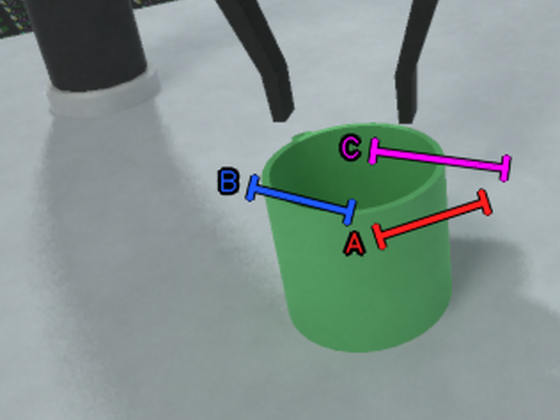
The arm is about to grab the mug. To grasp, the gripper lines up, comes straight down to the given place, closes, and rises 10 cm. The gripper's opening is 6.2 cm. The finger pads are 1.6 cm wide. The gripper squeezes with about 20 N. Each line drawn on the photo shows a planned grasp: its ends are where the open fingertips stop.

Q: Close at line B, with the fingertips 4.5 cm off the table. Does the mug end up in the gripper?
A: Yes.
